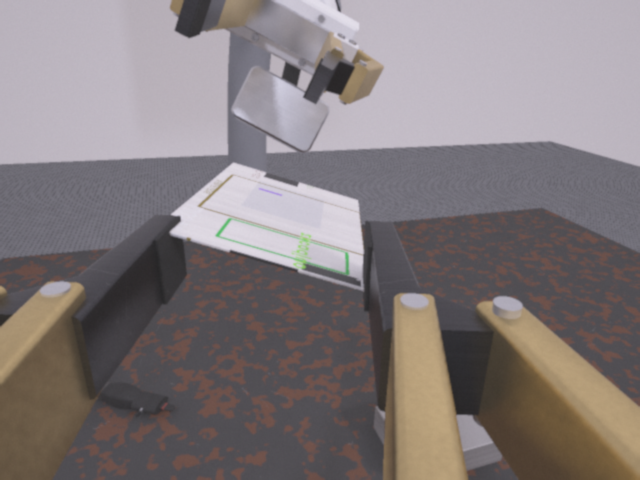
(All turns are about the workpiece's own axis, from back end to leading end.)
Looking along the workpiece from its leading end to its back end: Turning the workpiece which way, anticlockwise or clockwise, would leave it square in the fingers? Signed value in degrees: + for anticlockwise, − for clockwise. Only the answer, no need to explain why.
-16
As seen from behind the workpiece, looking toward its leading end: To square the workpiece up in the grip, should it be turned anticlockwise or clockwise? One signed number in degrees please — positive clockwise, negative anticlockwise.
-16
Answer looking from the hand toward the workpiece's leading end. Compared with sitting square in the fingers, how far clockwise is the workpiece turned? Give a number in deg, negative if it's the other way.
16
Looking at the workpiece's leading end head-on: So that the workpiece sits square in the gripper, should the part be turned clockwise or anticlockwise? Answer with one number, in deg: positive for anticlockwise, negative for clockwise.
-16
